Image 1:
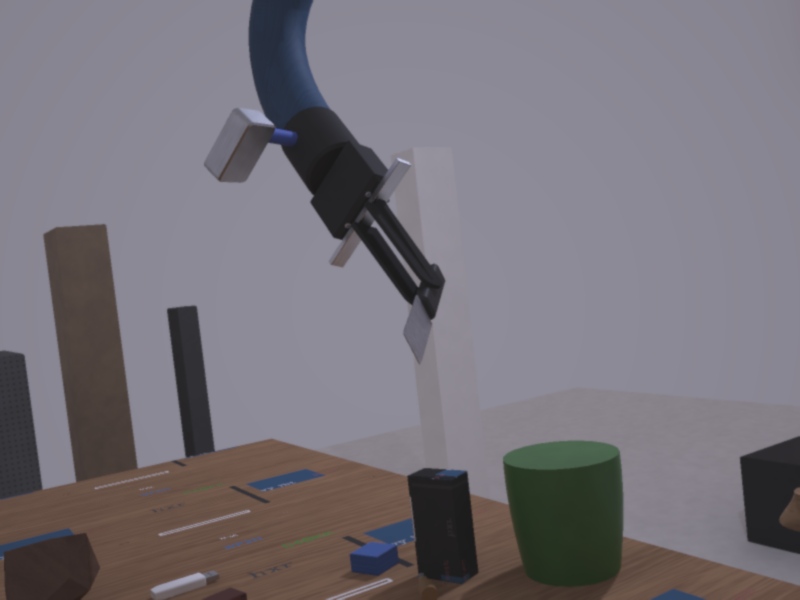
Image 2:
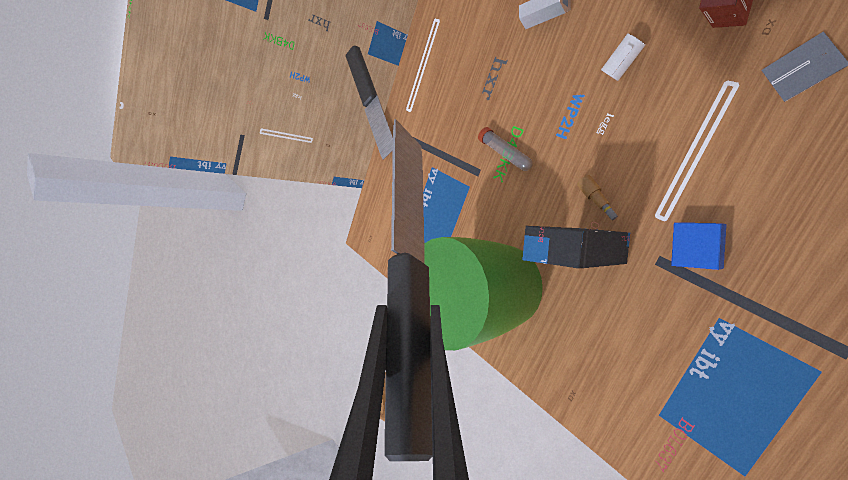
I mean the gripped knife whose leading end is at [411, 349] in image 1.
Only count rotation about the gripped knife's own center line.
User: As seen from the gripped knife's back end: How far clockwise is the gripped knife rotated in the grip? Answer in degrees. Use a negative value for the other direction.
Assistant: -30
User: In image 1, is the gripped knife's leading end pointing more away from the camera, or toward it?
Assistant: toward
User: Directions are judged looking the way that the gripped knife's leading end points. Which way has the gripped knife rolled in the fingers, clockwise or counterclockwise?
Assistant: counterclockwise
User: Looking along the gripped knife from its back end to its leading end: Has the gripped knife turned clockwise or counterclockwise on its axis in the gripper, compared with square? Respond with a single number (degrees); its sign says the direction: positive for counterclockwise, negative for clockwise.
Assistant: 30
